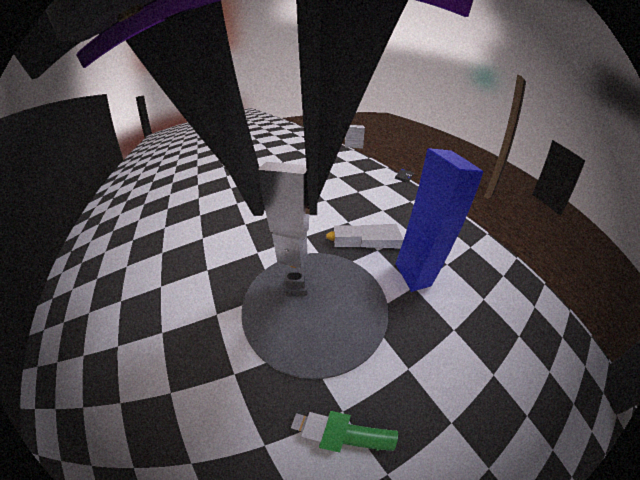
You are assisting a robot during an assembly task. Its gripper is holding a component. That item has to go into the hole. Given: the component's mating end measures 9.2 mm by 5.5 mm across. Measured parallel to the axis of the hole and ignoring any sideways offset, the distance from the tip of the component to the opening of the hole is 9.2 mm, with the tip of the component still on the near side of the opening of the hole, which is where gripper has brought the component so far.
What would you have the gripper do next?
Twist the component 17 deg counterclockwise, as seen from its tail end. Then guide it straight in.
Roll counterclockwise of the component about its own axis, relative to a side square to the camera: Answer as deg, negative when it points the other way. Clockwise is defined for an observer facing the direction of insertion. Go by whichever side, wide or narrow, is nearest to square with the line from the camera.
-27
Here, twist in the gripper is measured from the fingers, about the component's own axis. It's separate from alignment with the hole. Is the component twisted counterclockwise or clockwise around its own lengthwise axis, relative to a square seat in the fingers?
clockwise
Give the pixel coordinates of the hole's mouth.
(294, 275)
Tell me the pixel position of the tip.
(293, 266)
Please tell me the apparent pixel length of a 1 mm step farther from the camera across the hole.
1.2
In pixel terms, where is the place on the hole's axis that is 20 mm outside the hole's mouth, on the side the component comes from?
(292, 254)
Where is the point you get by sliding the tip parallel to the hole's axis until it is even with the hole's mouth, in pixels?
(294, 275)
